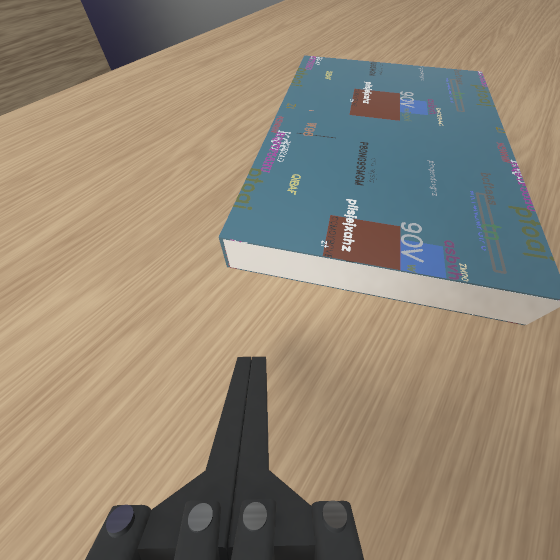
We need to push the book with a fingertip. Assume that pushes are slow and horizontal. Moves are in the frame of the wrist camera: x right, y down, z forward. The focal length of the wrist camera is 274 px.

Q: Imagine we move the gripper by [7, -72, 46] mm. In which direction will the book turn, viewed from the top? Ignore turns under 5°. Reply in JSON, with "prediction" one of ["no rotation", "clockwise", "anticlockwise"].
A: {"prediction": "clockwise"}
